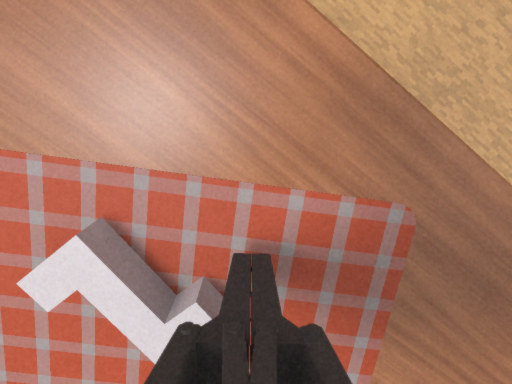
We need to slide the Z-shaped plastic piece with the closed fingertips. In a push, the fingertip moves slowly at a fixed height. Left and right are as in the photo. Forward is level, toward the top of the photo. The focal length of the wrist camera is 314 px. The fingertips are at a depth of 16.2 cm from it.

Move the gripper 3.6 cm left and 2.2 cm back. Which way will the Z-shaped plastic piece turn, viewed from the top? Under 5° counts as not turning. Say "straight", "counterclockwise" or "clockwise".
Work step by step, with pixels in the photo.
The push goes from (251, 274) to (183, 312).
In the photo, it goes mostly left.
The center of mass is at (131, 292). Projected to the push's height, it's at (127, 298).
The push's line passes below the center of mass.
Pushing left, below the center of mass, turns it clockwise.
Answer: clockwise
